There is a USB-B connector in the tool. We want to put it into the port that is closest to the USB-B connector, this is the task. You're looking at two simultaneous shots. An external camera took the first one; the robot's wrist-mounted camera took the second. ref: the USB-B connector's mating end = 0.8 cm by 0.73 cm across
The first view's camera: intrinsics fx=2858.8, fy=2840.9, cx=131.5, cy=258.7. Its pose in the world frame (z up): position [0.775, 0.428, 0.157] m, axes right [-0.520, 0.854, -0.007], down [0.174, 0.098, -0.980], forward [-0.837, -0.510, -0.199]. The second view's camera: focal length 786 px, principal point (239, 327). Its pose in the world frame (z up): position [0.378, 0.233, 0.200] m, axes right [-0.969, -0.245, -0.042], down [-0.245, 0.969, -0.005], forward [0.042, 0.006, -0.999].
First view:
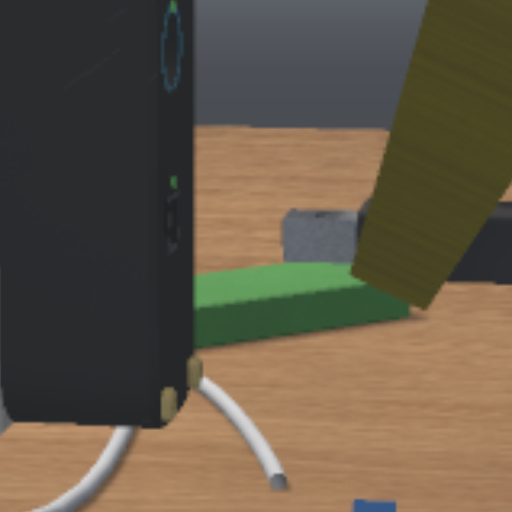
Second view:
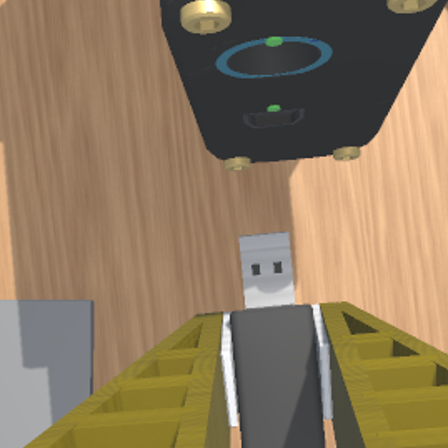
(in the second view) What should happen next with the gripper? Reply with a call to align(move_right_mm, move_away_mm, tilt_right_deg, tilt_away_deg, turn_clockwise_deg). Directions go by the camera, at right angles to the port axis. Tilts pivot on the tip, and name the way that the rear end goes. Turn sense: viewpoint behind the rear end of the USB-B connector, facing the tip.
align(3.3, -0.8, -1, 0, 0)
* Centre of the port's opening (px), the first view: (172, 222)
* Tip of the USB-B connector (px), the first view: (286, 235)
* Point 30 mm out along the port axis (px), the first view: (358, 229)
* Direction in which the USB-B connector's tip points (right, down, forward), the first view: [-0.98, -0.03, 0.20]
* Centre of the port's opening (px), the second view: (273, 118)
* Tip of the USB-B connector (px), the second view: (263, 236)
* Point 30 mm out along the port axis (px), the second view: (289, 300)
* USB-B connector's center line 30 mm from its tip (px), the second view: (280, 417)
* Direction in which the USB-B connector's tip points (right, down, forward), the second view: [-0.09, -1.00, 0.01]
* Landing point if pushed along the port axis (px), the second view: (254, 122)
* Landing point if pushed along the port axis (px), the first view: (168, 231)
